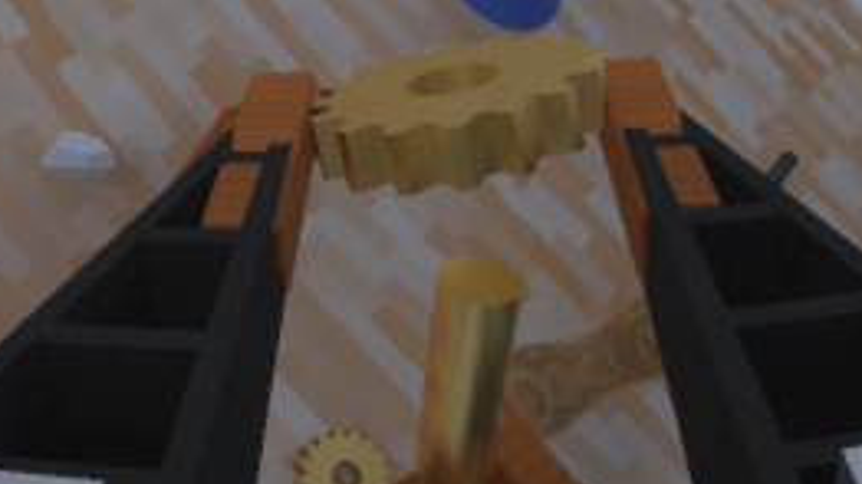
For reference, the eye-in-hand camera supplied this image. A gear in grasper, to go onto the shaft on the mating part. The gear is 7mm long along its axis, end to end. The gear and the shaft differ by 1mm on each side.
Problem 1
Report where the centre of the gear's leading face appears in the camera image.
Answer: [464, 135]

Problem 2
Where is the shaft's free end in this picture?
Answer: [479, 280]

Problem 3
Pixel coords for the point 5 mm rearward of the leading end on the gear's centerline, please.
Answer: [456, 96]

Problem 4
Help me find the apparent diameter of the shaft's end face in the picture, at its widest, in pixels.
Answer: 88 px

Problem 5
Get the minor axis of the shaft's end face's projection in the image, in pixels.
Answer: 49 px

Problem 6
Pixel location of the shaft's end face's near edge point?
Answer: [477, 305]

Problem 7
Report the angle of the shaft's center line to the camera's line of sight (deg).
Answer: 55 degrees

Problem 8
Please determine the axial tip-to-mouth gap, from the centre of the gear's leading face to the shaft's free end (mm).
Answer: 7.9 mm

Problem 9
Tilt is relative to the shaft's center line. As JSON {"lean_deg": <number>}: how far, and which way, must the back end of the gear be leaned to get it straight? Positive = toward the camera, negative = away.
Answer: {"lean_deg": 8}

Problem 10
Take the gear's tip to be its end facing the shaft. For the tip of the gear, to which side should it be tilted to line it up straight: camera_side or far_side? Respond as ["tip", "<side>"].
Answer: ["tip", "far_side"]

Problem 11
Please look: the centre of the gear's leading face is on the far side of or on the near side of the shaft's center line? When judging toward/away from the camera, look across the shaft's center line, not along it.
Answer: Far side

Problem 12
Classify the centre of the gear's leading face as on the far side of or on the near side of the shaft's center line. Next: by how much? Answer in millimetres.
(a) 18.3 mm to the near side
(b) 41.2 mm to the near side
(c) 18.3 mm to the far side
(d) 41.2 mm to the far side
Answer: c

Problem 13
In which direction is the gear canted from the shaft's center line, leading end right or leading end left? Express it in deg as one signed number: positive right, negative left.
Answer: 17

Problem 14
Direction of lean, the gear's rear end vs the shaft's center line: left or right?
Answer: Left
